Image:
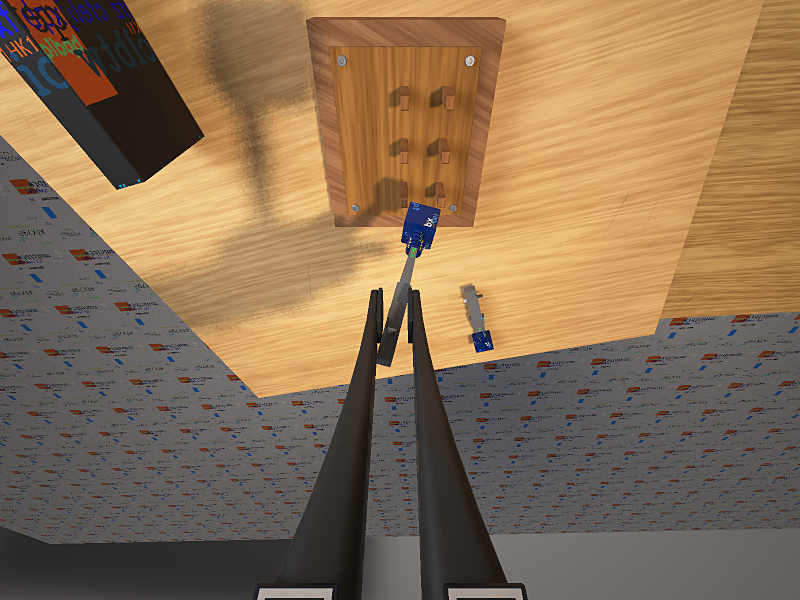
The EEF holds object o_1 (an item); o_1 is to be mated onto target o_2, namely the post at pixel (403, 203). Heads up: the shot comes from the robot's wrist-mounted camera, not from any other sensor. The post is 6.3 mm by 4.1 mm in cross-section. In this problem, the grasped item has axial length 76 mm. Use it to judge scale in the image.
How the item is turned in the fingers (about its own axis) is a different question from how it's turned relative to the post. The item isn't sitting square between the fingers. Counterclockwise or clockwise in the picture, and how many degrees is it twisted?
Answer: Clockwise, 6.0°
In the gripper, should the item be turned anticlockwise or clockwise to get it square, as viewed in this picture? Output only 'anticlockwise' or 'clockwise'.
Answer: anticlockwise
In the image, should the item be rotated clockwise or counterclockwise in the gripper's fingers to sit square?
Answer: counterclockwise
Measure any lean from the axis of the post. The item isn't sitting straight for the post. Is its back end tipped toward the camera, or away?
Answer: Away
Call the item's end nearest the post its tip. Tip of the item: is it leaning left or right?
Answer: Right.
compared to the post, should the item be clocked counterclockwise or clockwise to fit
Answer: counterclockwise
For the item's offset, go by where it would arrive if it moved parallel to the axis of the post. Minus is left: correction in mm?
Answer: -9.6 mm
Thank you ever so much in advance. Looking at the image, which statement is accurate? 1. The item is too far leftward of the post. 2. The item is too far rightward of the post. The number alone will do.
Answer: 2
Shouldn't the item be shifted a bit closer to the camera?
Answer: No
